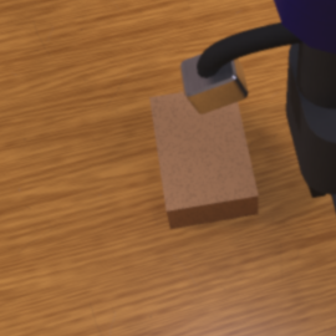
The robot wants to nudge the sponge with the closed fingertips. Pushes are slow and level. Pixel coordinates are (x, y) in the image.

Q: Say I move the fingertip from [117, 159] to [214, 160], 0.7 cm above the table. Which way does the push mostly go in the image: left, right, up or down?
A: right

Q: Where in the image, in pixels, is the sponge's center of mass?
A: [203, 154]

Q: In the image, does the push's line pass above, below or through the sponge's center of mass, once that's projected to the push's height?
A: Through it

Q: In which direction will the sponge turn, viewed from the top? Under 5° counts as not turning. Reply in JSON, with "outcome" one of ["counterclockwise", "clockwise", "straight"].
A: {"outcome": "straight"}
